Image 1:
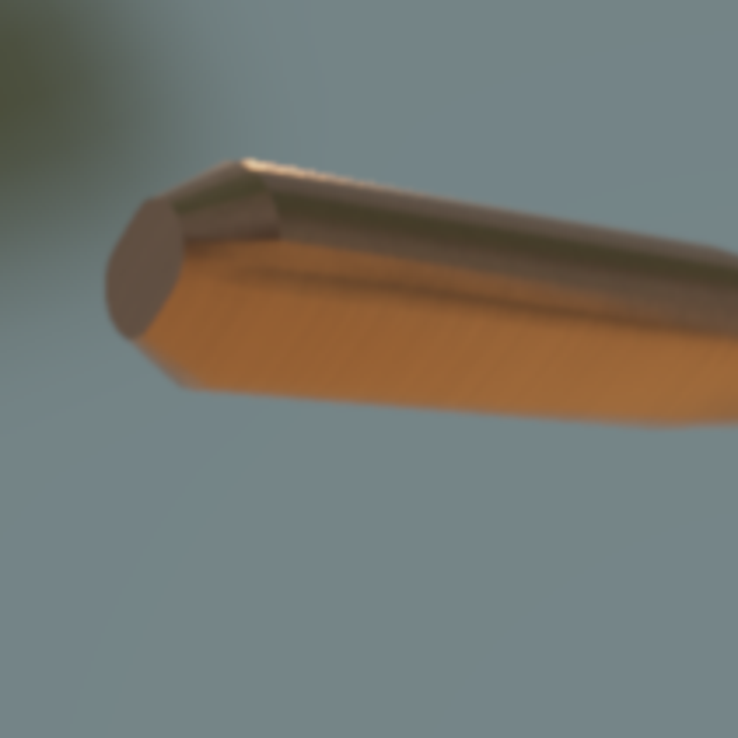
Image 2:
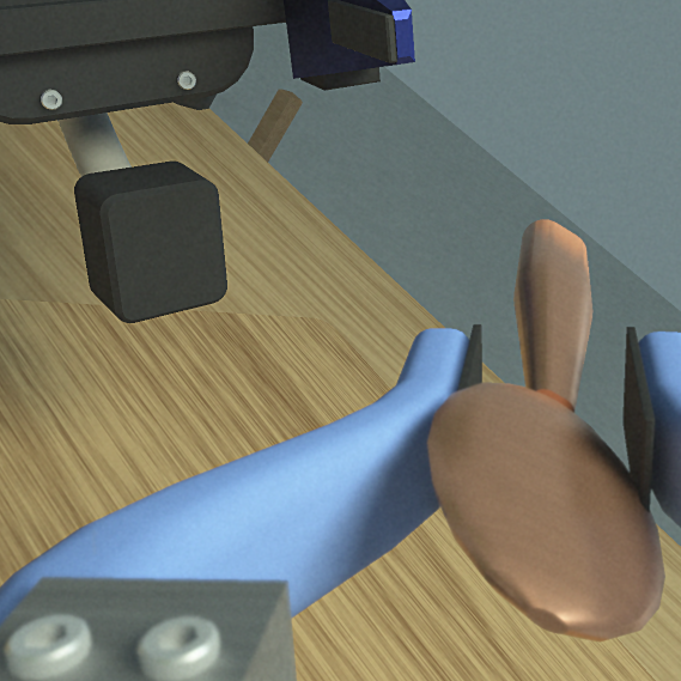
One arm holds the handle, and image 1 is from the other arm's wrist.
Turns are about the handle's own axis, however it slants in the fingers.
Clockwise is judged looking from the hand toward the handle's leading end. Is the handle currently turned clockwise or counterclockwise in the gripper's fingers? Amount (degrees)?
32° clockwise
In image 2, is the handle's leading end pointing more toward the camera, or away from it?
away
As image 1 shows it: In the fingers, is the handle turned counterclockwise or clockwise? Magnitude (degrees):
32° counterclockwise
